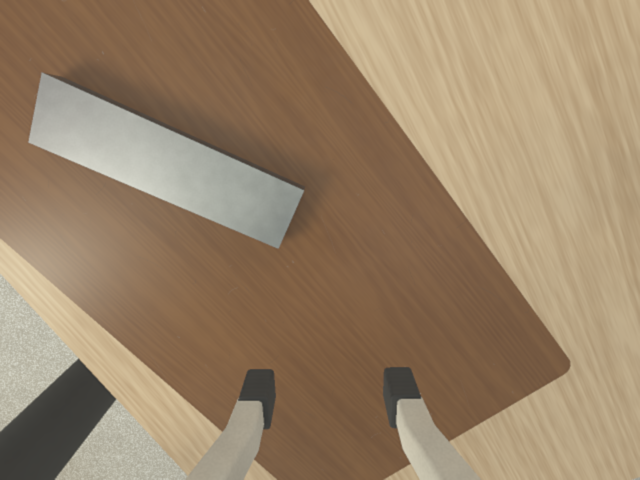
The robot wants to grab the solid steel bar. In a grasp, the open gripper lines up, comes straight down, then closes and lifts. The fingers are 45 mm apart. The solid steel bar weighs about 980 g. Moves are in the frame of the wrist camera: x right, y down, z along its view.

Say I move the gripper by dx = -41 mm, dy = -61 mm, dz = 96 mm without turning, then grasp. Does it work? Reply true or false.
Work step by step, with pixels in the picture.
Open fingertips: (233, 238) and (298, 237)
Their height above the table: 14 mm
Way in: clear.
The fingers overlap it by 2 mm from their tips.
They meet a corner or a slope.
That's too steep for friction to hold.
Answer: false
